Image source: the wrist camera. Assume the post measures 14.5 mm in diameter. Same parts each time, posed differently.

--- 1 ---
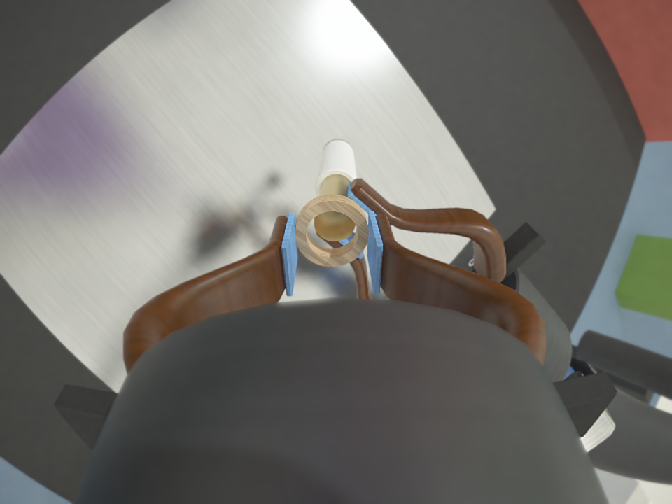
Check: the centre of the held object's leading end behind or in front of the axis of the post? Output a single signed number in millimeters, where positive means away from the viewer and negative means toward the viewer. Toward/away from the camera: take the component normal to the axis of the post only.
-2

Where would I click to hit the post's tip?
(334, 223)

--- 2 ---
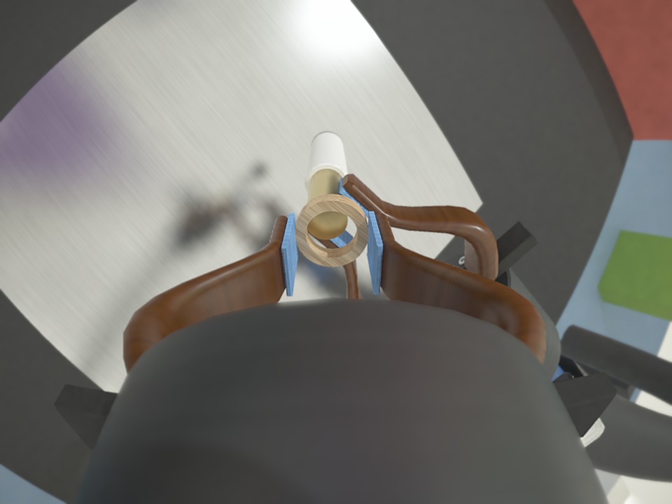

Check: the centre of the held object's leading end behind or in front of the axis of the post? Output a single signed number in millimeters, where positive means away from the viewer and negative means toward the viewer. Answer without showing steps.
0

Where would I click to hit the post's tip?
(326, 220)

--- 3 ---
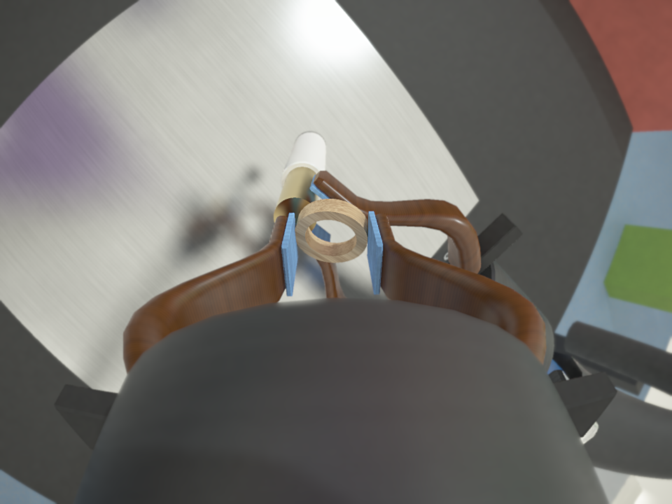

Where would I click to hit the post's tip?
(295, 217)

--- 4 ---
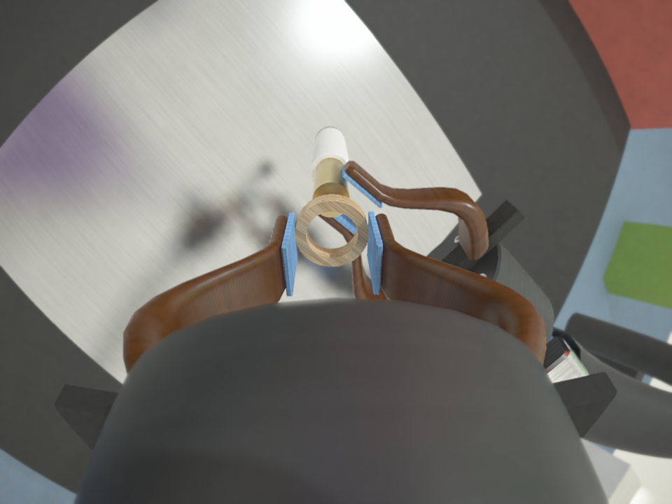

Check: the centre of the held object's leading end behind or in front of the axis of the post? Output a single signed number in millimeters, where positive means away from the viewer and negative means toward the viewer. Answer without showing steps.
0

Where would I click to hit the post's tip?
(331, 200)

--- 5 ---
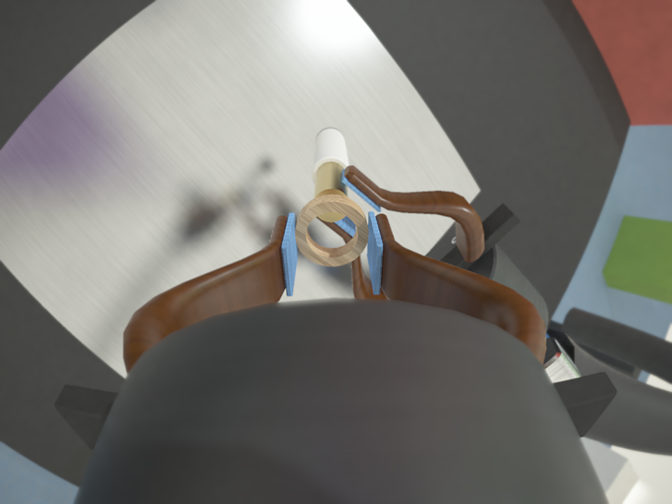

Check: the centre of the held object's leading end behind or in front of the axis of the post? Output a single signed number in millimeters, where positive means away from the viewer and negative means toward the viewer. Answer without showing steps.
-4

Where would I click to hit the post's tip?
(331, 205)

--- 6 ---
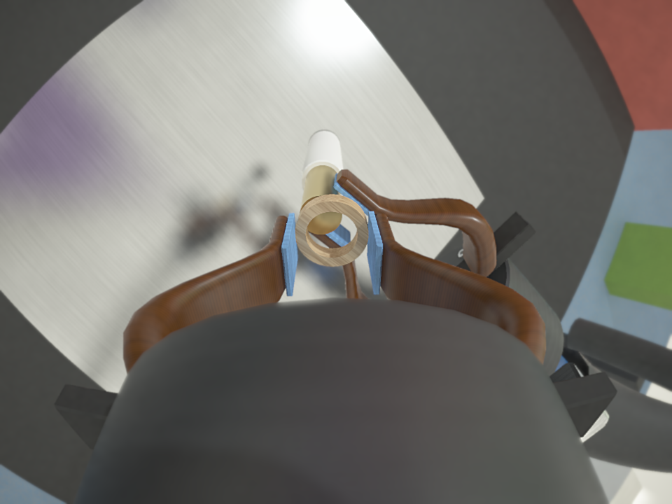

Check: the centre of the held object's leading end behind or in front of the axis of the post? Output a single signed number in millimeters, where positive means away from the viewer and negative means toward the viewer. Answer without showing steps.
1

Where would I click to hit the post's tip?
(320, 215)

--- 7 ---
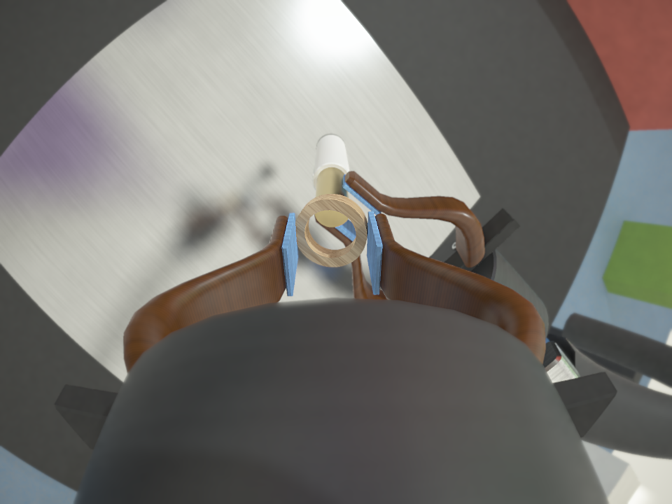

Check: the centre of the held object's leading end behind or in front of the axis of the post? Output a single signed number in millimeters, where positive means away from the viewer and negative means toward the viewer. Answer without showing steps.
-6

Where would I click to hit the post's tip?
(332, 210)

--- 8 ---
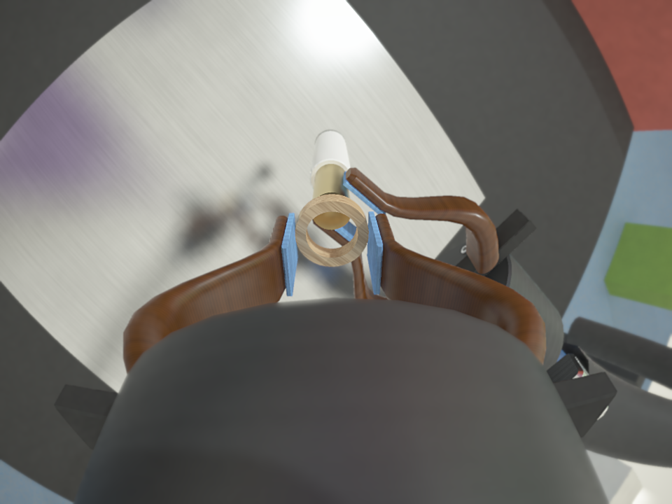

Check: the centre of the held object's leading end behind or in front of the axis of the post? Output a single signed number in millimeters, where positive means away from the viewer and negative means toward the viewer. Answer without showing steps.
0

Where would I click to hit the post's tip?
(331, 211)
